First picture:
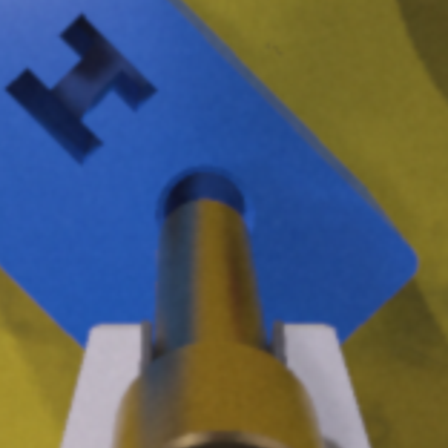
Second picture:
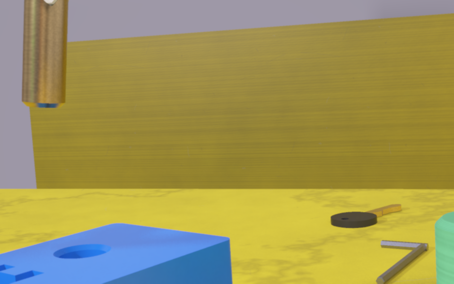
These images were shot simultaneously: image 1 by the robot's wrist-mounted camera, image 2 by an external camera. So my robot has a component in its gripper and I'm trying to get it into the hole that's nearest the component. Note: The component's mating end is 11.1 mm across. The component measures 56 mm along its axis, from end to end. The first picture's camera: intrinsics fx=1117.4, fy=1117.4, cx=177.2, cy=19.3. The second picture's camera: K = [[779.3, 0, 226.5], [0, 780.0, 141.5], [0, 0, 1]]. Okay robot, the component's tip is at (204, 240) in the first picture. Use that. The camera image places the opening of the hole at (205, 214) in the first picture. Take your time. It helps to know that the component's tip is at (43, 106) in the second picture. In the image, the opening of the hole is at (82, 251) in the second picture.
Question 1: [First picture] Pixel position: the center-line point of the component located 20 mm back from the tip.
(208, 315)
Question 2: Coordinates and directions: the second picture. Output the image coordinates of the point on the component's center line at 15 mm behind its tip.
(45, 48)
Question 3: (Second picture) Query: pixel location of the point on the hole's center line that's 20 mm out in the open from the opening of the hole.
(76, 177)
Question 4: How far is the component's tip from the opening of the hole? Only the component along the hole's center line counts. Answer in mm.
39 mm
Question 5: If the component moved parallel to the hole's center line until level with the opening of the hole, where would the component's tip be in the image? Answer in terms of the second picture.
(56, 254)
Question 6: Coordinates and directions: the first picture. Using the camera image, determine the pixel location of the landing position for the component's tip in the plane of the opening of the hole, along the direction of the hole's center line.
(197, 171)
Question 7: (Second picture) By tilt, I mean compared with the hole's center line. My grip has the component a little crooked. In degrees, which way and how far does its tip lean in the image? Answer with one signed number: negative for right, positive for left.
6°
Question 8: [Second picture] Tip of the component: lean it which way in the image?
Right
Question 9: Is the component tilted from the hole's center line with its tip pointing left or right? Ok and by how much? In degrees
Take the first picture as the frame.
0°
